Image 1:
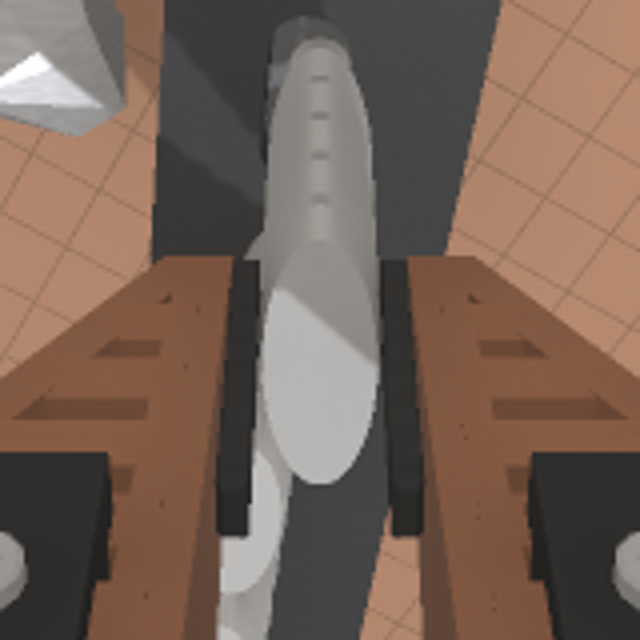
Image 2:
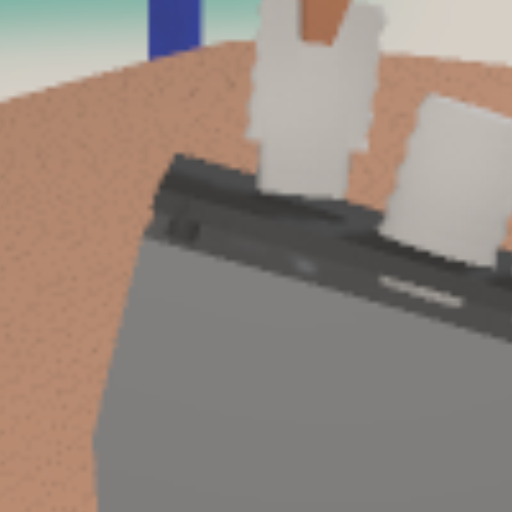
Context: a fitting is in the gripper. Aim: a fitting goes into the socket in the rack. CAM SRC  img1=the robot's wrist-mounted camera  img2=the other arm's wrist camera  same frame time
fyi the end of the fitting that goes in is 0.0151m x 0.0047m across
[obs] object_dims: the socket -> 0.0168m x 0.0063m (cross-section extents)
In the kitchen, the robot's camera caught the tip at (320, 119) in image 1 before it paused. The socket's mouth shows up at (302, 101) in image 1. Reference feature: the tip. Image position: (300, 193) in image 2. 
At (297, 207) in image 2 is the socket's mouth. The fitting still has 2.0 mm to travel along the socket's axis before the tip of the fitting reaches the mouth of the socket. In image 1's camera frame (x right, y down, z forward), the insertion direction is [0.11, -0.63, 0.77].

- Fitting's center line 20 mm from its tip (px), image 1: (320, 258)
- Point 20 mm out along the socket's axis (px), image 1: (269, 270)
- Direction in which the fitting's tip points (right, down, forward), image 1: [0.00, -0.50, 0.86]
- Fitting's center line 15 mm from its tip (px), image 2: (311, 103)
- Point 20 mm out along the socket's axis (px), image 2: (333, 92)
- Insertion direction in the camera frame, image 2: [-0.30, 0.84, 0.45]
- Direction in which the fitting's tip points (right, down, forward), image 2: [-0.13, 0.91, 0.39]
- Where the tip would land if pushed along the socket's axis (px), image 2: (297, 204)
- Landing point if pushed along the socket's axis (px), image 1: (322, 103)

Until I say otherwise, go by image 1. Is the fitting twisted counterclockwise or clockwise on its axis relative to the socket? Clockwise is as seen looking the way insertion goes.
Counterclockwise

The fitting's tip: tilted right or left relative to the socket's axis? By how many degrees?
Left, 5°

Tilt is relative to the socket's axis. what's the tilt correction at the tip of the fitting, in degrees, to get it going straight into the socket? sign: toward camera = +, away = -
+10°

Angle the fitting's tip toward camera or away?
toward

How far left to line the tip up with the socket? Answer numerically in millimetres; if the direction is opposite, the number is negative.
1.6

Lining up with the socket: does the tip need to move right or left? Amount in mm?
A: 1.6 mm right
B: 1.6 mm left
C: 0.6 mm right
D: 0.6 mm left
B

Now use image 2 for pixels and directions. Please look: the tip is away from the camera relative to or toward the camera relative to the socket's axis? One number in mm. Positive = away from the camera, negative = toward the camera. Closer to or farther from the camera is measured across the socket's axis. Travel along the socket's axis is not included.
1.6

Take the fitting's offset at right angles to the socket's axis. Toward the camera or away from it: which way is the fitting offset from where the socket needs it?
Away
